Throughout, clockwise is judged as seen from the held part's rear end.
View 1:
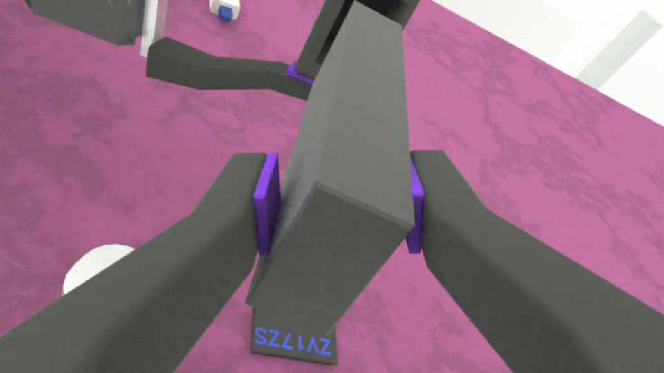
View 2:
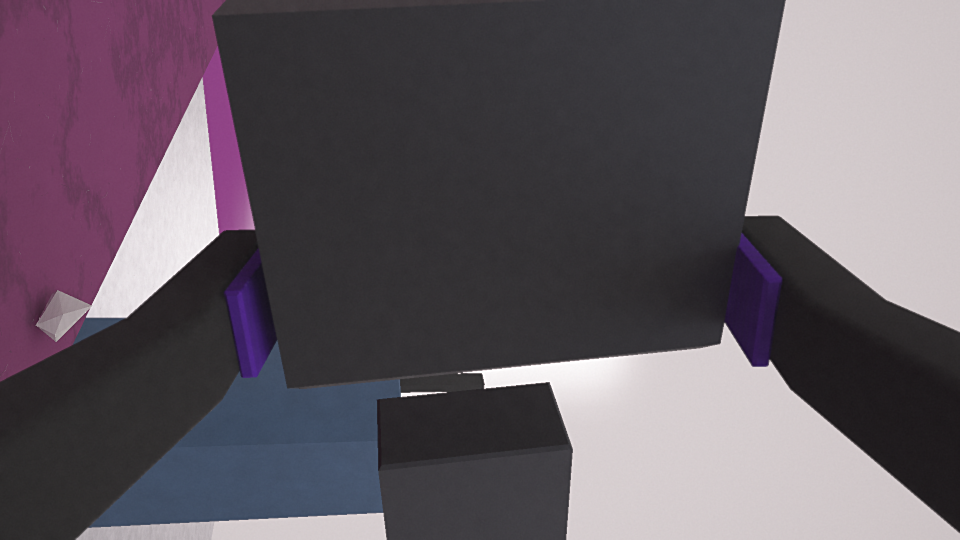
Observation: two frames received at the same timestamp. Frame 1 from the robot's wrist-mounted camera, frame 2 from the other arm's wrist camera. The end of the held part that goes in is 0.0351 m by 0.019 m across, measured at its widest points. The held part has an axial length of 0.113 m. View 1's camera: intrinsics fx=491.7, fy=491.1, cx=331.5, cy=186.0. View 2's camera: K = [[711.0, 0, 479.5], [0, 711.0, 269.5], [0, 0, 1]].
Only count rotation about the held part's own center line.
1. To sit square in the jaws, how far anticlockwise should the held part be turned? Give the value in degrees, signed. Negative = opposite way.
27
